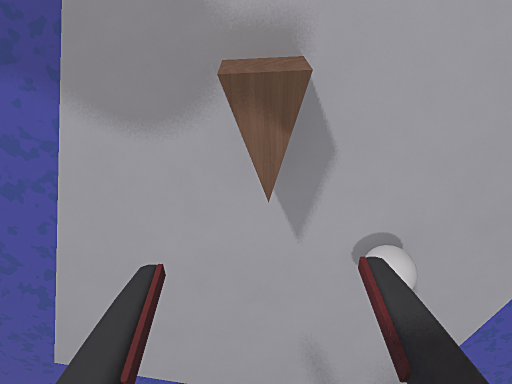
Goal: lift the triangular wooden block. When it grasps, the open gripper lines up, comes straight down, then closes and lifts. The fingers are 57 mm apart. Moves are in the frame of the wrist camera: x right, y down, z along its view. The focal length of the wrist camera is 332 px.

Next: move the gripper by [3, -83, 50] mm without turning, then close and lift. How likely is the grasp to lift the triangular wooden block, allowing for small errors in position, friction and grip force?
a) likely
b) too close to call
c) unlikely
b
